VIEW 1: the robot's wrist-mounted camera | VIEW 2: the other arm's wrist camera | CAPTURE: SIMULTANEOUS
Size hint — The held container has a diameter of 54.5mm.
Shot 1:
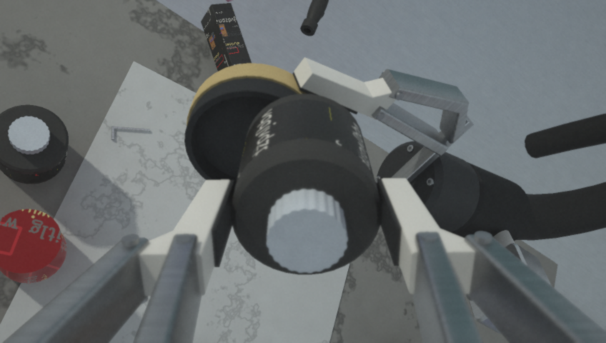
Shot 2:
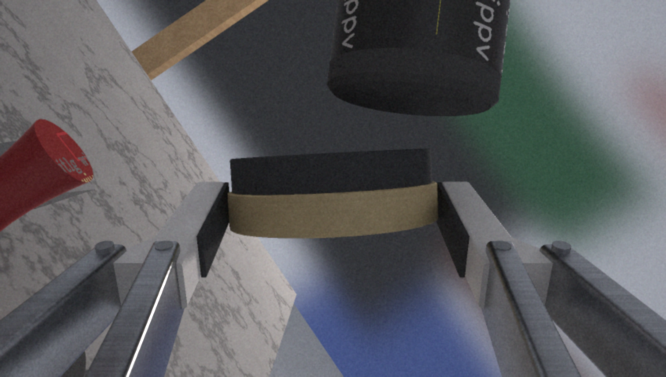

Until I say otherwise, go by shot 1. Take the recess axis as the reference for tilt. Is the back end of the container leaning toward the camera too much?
Yes
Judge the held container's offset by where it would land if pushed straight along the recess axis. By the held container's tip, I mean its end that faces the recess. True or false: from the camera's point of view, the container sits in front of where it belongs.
True
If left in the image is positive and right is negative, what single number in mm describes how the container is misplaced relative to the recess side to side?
-25 mm
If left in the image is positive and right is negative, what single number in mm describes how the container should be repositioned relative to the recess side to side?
+25 mm
